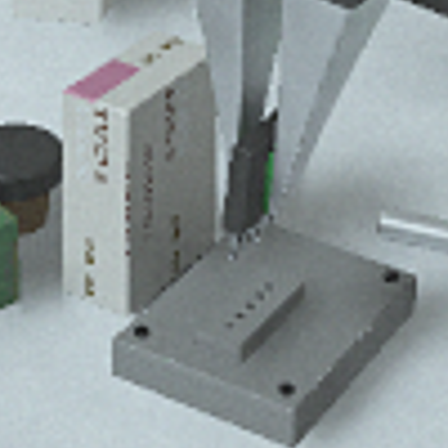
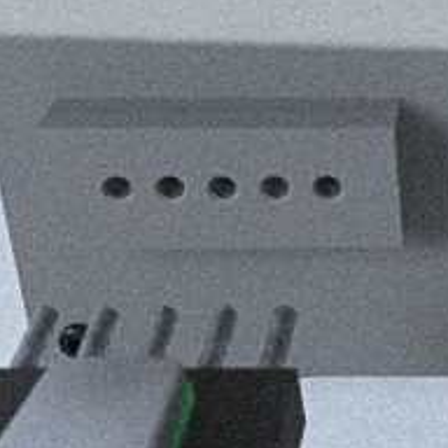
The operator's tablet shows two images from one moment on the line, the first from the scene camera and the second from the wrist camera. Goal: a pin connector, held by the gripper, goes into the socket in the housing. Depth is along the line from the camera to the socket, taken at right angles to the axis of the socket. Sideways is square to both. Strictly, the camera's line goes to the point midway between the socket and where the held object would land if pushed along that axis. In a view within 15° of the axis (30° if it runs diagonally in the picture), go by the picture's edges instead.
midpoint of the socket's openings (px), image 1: (251, 305)
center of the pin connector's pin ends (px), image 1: (252, 239)
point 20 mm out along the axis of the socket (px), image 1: (252, 240)
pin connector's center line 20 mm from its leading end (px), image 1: (261, 175)
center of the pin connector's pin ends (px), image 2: (166, 314)
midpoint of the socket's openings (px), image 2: (223, 189)
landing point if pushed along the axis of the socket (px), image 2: (221, 189)
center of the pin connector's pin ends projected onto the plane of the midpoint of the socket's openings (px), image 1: (250, 305)
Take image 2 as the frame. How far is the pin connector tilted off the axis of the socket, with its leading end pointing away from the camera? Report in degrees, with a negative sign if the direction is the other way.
-5.9
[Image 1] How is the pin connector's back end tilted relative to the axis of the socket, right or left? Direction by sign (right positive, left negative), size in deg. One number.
+5.5
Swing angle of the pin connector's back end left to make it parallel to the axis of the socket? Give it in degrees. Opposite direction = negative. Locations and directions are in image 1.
+5.5
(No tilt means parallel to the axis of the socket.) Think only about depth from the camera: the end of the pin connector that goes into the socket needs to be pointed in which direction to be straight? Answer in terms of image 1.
Toward the camera
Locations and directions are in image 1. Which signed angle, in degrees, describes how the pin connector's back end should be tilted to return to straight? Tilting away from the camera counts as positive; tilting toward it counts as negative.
+3.4°
